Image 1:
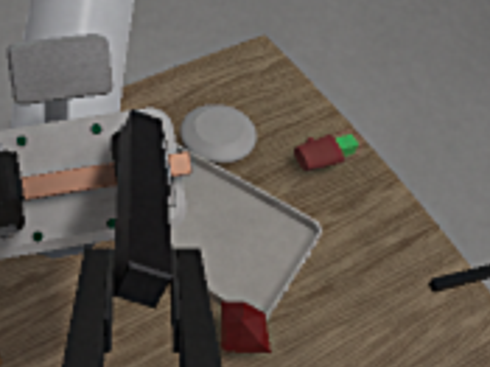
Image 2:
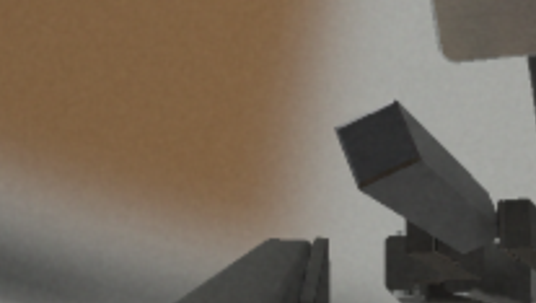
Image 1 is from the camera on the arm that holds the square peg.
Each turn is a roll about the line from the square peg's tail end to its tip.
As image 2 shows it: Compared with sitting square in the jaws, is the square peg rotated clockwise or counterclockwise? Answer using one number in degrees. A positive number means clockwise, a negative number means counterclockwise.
-22
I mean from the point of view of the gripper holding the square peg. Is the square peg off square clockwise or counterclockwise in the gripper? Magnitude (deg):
Clockwise, 22°
